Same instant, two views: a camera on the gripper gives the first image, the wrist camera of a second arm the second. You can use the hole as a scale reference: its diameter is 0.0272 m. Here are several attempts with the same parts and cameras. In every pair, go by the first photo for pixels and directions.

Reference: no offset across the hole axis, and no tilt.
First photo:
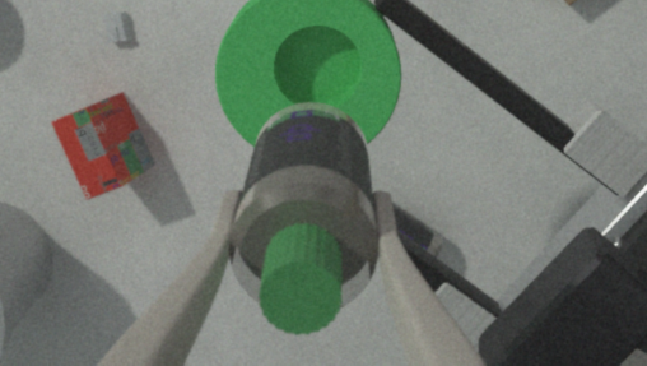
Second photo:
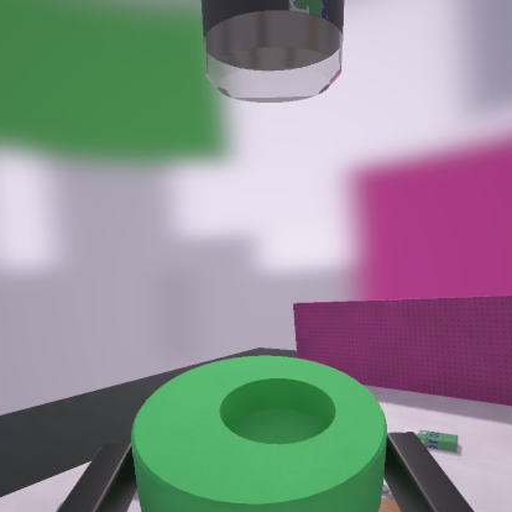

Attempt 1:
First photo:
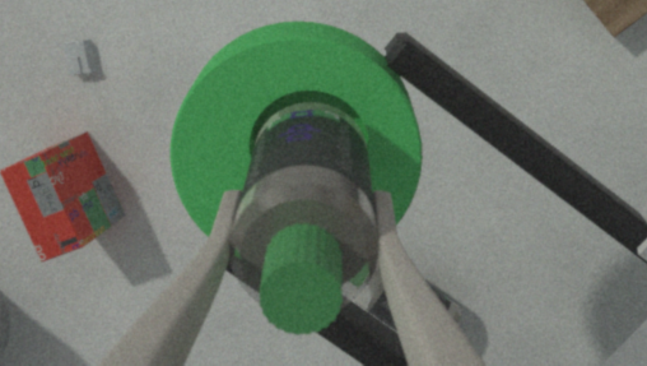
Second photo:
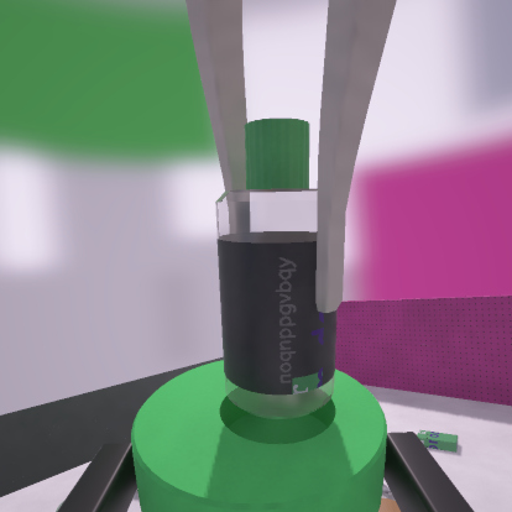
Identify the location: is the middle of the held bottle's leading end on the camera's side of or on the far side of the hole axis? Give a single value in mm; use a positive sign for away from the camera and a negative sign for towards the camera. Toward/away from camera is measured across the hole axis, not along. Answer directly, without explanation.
0

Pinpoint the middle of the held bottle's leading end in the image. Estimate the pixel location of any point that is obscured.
[311, 153]

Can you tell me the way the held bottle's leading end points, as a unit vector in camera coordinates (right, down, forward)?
[-0.04, -0.26, 0.96]
